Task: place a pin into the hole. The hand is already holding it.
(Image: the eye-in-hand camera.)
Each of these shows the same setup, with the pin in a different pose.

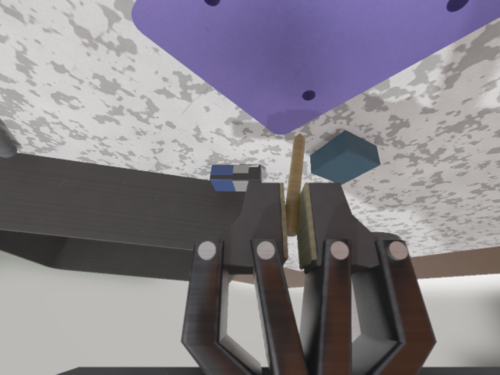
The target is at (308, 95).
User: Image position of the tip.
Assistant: (299, 134)

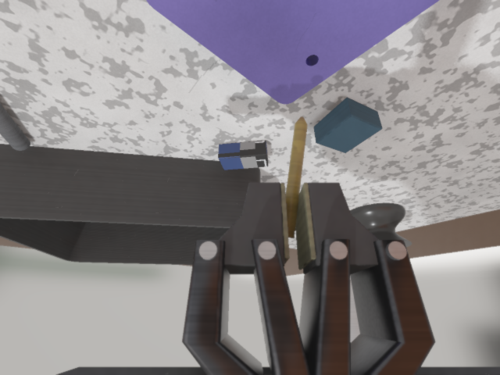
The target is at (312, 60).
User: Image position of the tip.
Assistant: (301, 117)

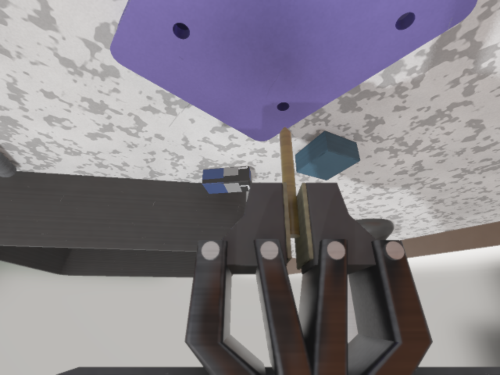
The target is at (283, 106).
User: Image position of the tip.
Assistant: (284, 128)

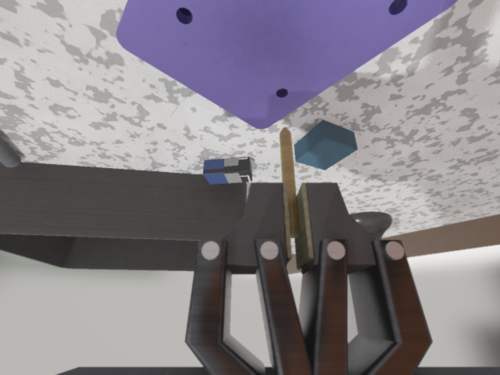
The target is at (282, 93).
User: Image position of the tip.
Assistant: (284, 128)

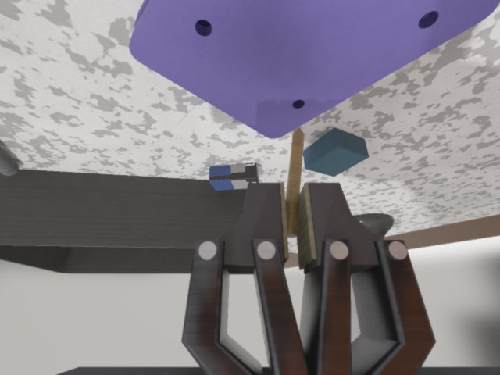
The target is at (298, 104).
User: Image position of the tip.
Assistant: (299, 129)

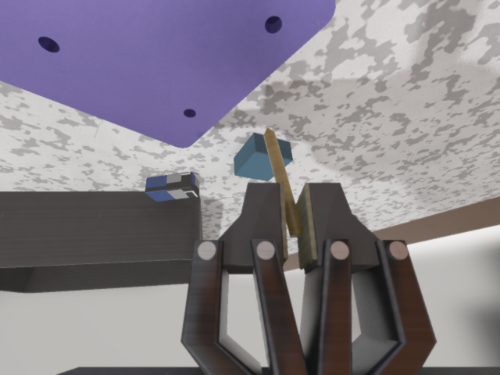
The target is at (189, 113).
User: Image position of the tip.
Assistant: (267, 129)

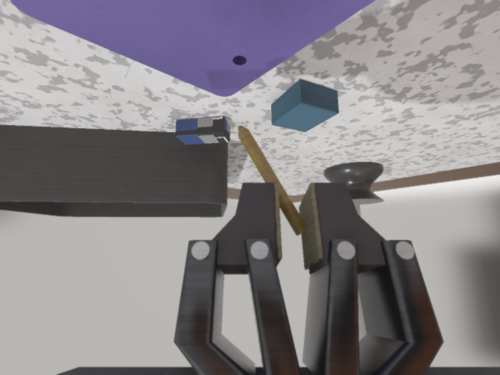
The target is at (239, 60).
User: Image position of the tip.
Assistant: (239, 126)

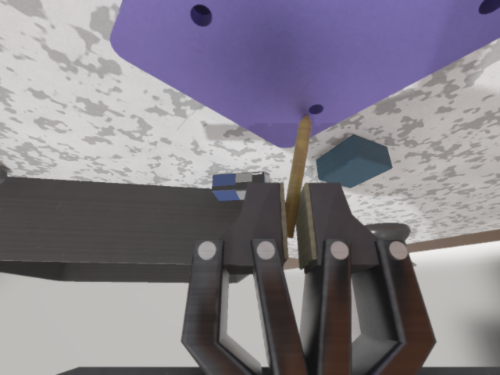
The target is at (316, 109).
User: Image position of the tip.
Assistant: (306, 116)
